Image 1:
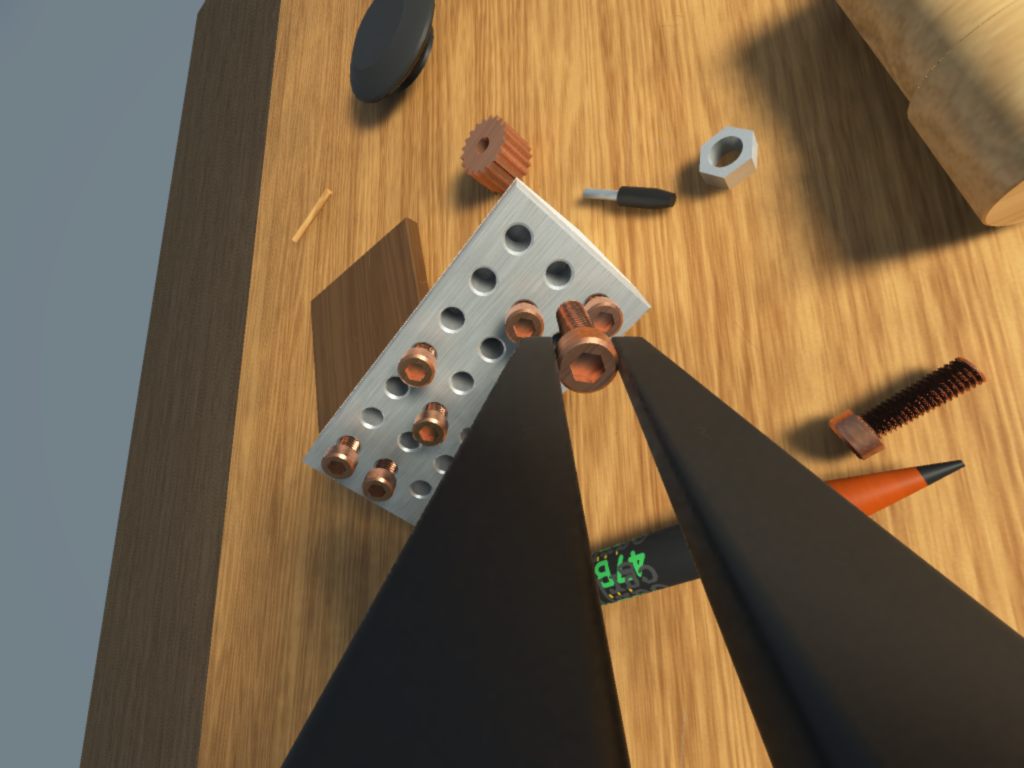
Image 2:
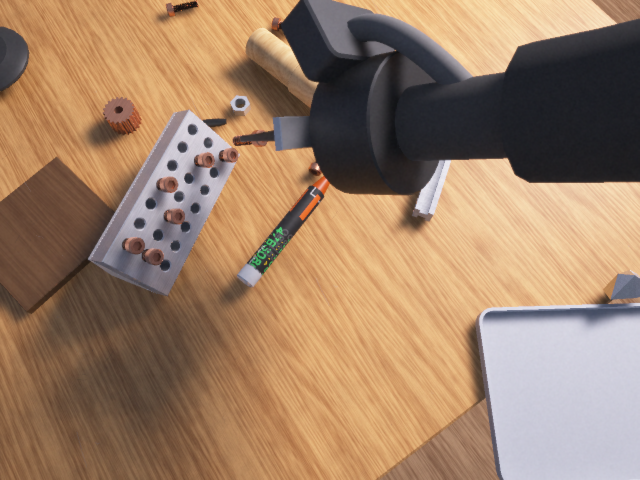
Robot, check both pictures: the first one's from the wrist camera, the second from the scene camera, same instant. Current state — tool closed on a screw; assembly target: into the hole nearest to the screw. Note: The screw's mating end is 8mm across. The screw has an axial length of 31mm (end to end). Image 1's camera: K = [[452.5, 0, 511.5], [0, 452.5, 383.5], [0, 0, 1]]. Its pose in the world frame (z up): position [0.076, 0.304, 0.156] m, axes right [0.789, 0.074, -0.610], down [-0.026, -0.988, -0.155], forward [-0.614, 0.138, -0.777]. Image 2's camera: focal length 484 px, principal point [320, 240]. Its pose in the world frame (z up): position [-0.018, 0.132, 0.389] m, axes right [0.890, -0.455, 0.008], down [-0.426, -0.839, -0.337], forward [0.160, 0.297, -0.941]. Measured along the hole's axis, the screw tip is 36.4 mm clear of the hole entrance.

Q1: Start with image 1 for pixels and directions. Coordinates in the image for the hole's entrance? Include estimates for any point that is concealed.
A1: [558, 274]

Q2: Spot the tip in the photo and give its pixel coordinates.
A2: [571, 314]

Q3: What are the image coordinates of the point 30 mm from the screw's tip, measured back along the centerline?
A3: [586, 365]

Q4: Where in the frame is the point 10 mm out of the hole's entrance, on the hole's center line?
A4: [561, 283]

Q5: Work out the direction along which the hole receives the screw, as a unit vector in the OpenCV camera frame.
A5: [0.01, -0.47, 0.88]

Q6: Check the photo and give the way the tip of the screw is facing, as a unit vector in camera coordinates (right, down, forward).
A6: [0.01, -0.47, 0.88]

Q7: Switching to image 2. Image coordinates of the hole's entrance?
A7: [208, 143]

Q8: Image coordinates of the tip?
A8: [236, 141]

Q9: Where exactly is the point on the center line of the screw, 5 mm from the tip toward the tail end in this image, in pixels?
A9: [240, 140]

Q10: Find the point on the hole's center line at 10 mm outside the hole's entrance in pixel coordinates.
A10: [215, 142]

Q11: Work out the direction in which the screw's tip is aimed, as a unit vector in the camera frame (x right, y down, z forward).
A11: [-0.74, -0.07, 0.67]

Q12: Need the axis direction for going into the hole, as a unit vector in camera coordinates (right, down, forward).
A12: [-0.74, -0.07, 0.67]

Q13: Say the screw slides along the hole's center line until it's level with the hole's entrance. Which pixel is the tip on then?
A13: [208, 144]

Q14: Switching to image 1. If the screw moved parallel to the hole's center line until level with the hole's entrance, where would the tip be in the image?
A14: [559, 276]

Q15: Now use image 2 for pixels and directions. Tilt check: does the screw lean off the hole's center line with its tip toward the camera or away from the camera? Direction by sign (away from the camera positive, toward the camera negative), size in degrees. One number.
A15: 0

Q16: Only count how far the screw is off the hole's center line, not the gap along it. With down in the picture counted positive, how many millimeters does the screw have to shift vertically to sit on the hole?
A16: -0.7 mm
